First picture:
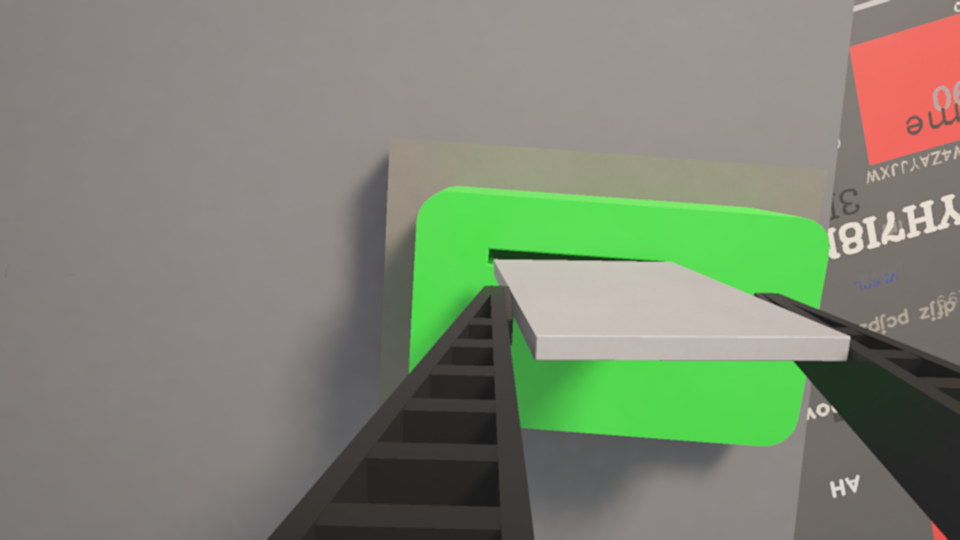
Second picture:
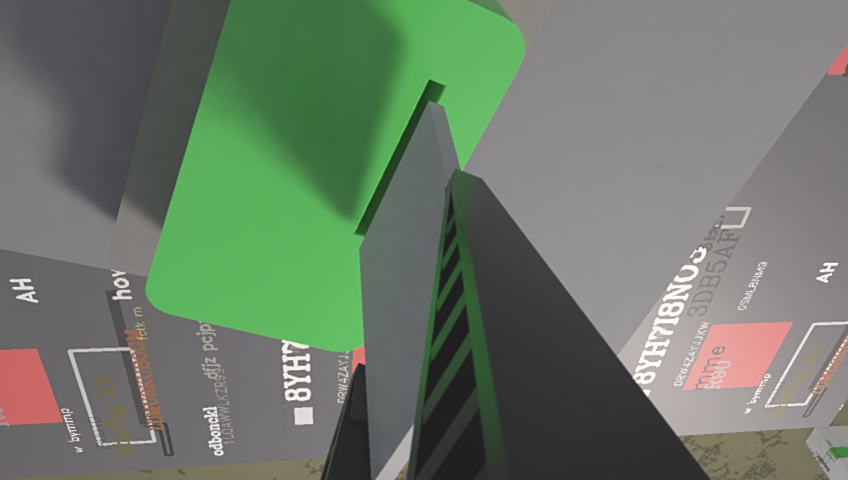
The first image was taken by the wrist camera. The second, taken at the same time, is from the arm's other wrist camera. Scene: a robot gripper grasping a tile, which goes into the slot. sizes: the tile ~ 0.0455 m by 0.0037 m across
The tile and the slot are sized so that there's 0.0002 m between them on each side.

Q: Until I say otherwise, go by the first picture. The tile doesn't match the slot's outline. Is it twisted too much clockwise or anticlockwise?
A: anticlockwise
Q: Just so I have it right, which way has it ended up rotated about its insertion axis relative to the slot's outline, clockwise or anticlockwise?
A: Anticlockwise
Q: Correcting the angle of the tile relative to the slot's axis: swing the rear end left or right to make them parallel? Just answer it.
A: Left
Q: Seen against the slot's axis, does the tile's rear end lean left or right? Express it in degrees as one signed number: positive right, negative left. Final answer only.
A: +5
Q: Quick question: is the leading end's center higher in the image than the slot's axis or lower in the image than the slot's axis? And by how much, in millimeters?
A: 0.0 mm
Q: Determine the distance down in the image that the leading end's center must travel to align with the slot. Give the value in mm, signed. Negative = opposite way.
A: 0.0
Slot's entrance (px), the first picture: (574,263)
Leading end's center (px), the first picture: (583,268)
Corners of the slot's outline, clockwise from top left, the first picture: (488,249), (662,262), (660,277), (487,264)
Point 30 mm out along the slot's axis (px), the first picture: (594,287)
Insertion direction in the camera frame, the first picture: [0.02, -0.19, 0.98]
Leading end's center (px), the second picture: (398,182)
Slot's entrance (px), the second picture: (396,164)
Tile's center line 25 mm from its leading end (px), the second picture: (407,251)
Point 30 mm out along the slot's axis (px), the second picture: (411,234)
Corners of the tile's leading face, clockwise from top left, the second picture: (428,100), (443,105), (372,251), (358,248)
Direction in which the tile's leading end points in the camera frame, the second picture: [-0.11, -0.65, 0.75]
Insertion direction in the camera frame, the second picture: [-0.13, -0.59, 0.80]
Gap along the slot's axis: 6.9 mm
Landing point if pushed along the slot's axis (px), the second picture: (395,168)
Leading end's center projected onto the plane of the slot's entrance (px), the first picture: (579,263)
